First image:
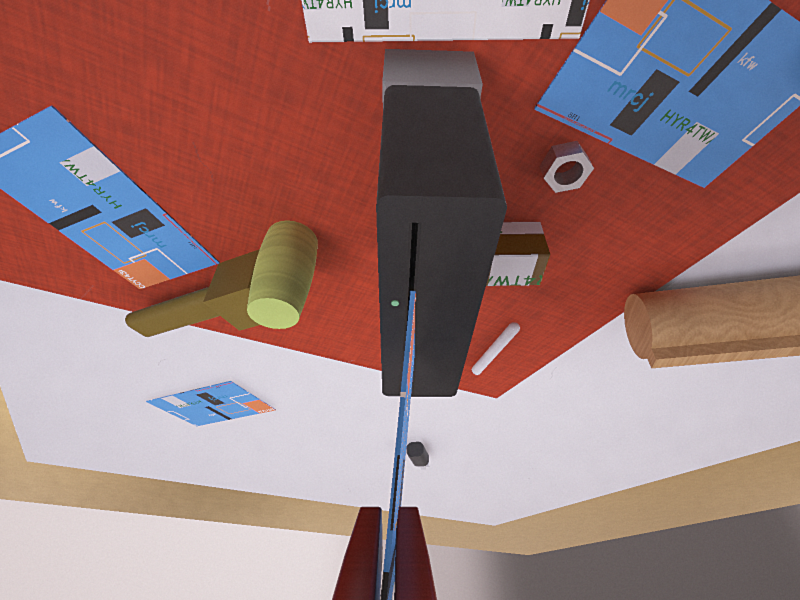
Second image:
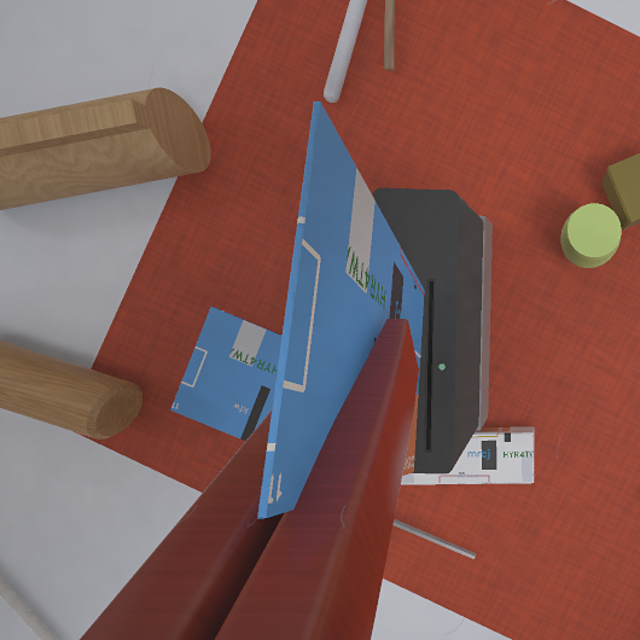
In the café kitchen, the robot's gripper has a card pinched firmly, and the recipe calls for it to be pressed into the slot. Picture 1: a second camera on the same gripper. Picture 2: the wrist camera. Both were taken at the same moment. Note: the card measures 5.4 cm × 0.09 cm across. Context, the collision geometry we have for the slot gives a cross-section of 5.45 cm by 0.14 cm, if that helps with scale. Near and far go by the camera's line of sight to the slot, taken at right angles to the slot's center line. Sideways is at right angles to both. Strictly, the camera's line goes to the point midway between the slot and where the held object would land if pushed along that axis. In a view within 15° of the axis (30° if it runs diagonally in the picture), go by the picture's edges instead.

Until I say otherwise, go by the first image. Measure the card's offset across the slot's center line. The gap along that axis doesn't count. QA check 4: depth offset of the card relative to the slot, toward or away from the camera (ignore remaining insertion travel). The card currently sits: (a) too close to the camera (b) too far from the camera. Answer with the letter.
a
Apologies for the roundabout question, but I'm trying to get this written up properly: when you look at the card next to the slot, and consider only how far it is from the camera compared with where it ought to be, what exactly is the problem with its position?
It's too close to the camera
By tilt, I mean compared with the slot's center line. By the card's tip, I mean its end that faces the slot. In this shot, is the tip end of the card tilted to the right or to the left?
It's tilted to the right.
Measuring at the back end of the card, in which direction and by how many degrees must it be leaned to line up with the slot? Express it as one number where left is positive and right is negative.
-6°
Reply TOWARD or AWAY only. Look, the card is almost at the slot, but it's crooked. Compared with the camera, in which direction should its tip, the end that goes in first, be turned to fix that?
AWAY
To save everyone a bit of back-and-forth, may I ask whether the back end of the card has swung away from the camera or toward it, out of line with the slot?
Away
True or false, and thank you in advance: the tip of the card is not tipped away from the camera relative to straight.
True
